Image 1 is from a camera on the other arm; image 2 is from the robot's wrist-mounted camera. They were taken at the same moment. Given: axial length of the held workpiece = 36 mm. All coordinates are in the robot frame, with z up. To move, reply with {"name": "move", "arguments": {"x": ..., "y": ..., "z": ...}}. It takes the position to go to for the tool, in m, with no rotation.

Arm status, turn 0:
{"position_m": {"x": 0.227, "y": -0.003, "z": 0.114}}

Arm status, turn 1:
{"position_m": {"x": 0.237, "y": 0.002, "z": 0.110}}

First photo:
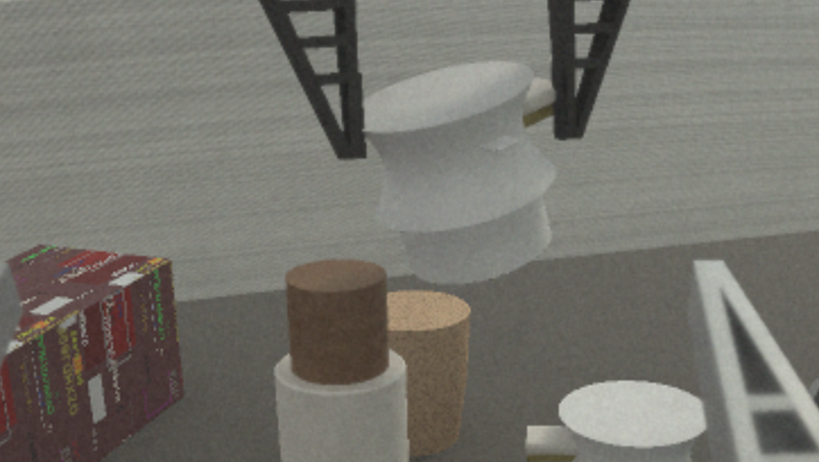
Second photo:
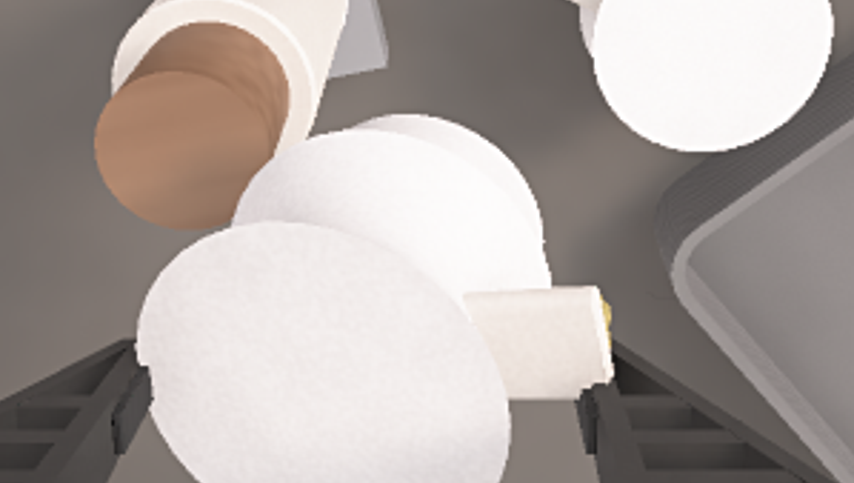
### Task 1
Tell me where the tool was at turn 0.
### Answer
{"x": 0.227, "y": -0.003, "z": 0.114}

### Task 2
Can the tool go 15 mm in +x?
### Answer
{"name": "move", "arguments": {"x": 0.252, "y": 0.002, "z": 0.110}}
